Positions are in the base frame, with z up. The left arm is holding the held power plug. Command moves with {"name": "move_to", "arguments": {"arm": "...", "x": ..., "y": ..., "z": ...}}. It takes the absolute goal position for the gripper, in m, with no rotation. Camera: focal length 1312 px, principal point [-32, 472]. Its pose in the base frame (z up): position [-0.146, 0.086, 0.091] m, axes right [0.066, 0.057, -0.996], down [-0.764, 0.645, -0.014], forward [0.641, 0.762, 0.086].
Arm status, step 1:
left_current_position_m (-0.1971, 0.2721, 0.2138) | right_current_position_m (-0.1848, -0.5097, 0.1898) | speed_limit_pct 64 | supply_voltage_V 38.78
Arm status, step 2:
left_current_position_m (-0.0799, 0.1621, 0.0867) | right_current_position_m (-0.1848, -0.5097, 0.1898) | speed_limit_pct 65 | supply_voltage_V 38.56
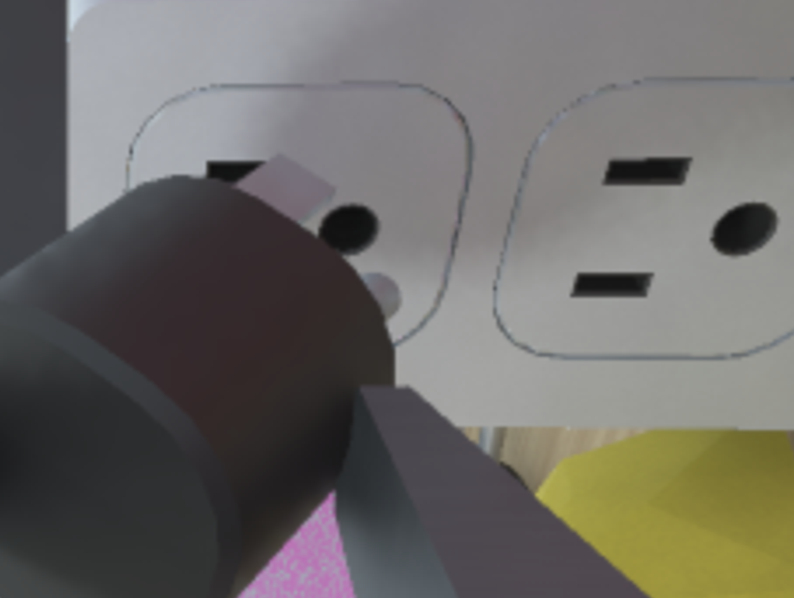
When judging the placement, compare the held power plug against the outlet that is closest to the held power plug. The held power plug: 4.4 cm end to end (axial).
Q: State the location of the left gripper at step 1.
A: (-0.1971, 0.2721, 0.2138)

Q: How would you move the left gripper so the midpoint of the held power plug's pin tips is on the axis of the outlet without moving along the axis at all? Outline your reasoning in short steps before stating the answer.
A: Now at (-0.0799, 0.1621, 0.0867)
Move by (-0.0007, 0.0037, 0.0015)
x: -0.0799 - 0.0007 = -0.0806
y: 0.1621 + 0.0037 = 0.1658
z: 0.0867 + 0.0015 = 0.0882
Answer: {"name": "move_to", "arguments": {"arm": "left", "x": -0.0806, "y": 0.1658, "z": 0.0882}}
